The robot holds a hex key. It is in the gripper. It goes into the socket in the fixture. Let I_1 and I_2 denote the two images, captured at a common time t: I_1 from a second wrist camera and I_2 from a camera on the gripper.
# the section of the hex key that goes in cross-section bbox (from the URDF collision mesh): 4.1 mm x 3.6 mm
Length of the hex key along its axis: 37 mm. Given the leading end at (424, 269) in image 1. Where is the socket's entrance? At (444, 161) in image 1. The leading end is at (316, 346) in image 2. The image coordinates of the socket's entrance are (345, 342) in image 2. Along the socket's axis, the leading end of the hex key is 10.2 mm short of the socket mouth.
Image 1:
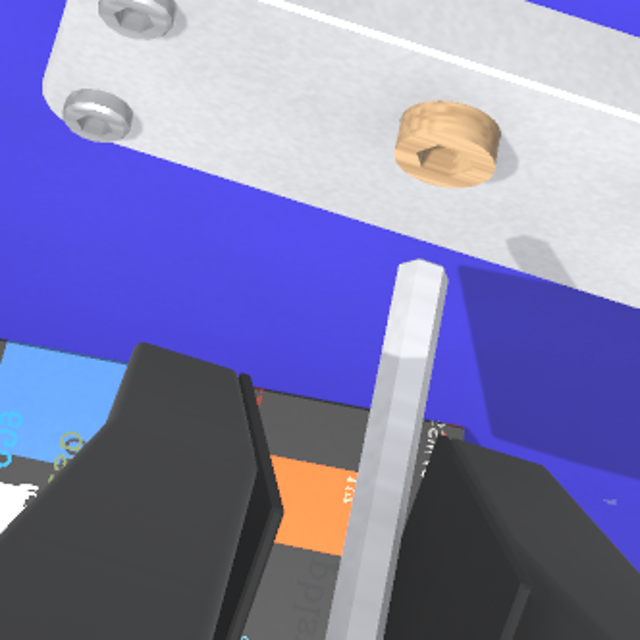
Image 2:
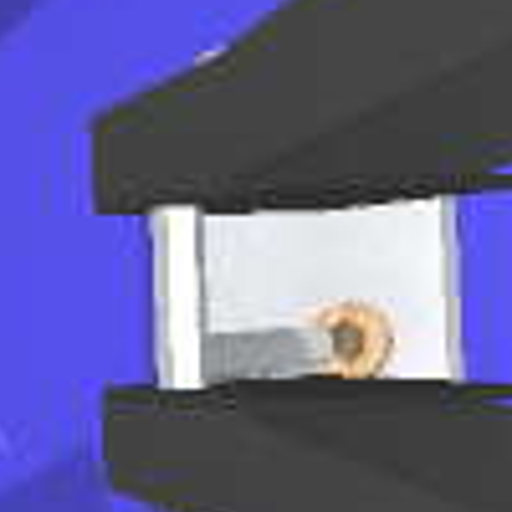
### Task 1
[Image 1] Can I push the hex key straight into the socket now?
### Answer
Yes. It's lined up and straight, so slide it straight in.

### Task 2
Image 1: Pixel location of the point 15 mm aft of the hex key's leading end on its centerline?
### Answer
(391, 443)

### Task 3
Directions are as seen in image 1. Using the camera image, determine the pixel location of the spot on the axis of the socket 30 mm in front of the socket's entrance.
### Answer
(381, 504)

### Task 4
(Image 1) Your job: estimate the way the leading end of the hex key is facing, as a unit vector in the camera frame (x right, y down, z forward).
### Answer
[0.24, -0.84, 0.48]

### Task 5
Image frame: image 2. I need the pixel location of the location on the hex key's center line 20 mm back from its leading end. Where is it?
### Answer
(247, 354)

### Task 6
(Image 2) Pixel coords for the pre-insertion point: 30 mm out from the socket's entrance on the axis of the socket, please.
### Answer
(248, 355)

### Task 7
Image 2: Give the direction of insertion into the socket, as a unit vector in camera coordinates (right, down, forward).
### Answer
[0.51, 0.01, 0.86]

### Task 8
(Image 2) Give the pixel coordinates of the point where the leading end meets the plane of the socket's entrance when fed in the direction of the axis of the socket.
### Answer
(345, 342)

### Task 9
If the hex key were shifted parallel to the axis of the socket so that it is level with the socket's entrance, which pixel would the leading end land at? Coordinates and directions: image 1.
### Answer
(444, 161)
